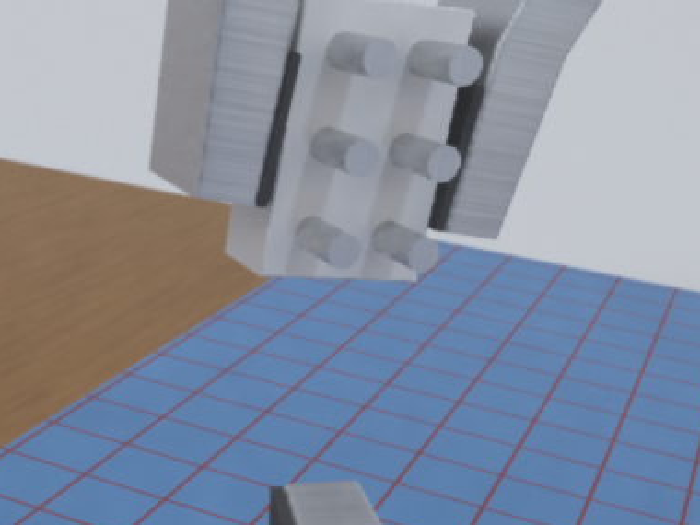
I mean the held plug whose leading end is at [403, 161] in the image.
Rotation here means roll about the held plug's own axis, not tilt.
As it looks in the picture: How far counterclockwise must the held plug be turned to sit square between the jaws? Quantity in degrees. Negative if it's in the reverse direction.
-4

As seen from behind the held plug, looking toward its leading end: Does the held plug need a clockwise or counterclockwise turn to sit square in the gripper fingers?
Counterclockwise
